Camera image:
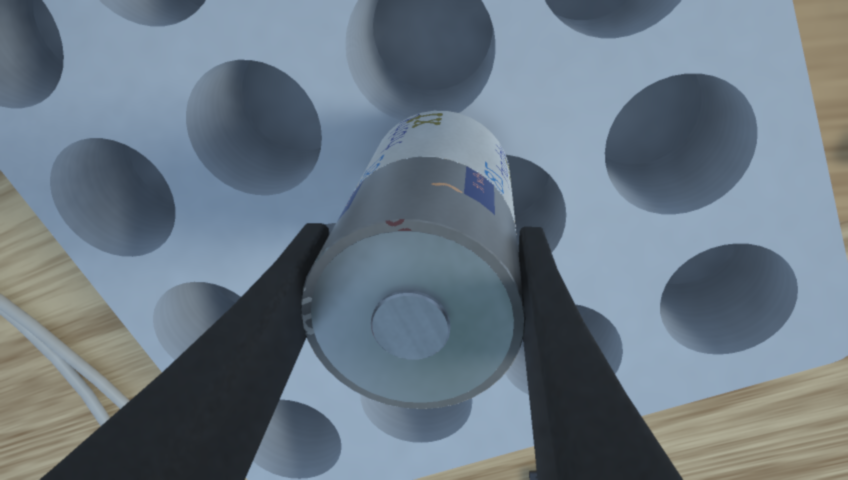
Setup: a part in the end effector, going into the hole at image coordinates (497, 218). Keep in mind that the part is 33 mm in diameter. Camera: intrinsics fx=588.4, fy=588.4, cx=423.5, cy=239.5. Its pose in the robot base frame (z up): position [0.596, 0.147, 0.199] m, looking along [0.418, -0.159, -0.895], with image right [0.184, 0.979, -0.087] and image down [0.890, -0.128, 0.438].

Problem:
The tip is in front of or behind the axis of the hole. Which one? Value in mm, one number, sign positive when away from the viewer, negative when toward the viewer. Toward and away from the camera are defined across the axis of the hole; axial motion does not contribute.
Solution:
-11.3
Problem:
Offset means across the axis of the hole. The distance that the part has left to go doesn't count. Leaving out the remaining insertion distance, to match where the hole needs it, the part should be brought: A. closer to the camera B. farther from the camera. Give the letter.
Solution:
B
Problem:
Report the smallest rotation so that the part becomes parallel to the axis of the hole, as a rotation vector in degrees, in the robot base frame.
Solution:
[0, 0, 0]
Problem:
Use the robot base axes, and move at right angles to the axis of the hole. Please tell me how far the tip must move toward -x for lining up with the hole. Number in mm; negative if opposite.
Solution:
-13.9
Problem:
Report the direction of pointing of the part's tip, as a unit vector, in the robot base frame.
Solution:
[0.00, 0.01, -1.00]
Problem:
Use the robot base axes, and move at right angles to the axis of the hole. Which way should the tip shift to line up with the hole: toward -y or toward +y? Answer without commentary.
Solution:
+y
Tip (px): (440, 178)
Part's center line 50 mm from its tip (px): (418, 285)
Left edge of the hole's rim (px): (431, 215)
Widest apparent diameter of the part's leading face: 138 px
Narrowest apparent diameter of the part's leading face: 130 px
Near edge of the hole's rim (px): (502, 154)
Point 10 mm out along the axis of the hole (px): (499, 236)
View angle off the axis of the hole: 24°
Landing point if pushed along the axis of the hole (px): (440, 174)
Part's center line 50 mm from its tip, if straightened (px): (420, 285)
